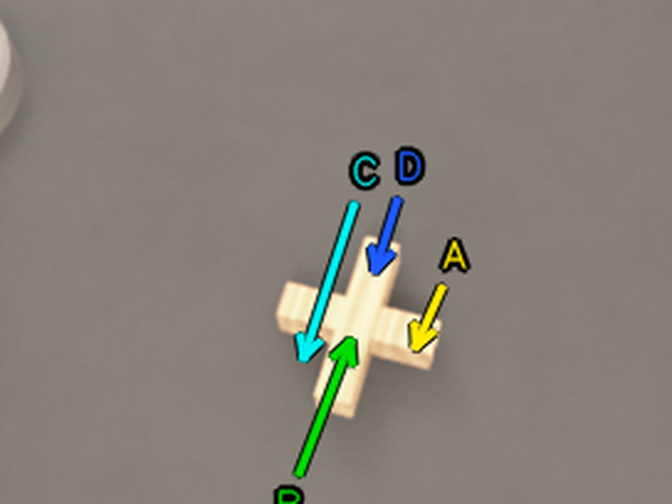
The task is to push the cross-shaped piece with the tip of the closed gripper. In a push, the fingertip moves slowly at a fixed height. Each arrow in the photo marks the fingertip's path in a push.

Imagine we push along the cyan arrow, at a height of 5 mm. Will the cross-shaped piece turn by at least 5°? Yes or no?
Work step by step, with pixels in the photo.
The push goes from [354, 204] to [303, 357].
In the photo, it goes mostly down.
The center of mass is at [358, 326].
The push's line passes left of the center of mass.
Pushing down, left of the center of mass, turns it counterclockwise.
Answer: Yes
